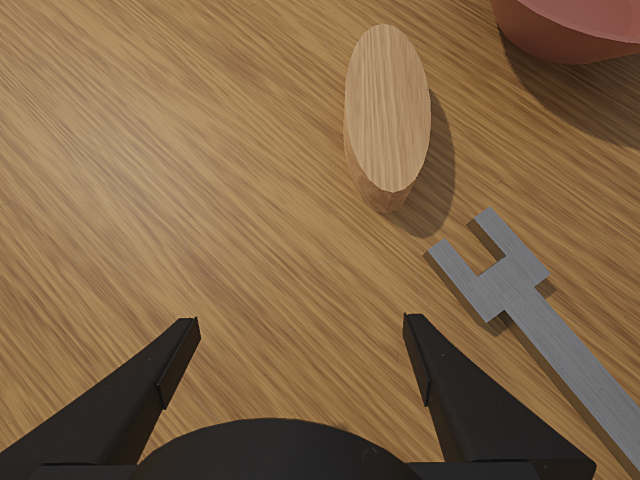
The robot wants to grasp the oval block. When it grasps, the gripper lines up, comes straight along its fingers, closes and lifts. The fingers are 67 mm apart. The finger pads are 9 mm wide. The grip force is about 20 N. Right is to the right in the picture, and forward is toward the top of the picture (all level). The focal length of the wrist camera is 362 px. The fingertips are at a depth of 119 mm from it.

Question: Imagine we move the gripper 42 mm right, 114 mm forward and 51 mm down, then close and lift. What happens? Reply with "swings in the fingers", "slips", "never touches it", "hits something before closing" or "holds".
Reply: holds

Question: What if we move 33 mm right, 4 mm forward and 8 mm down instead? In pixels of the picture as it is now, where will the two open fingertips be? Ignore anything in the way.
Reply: [301, 317] and [493, 314]

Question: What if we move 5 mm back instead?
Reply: [197, 343] and [404, 340]

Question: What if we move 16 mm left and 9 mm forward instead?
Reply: [155, 300] and [353, 296]

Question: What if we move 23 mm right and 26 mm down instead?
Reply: [279, 331] and [449, 328]
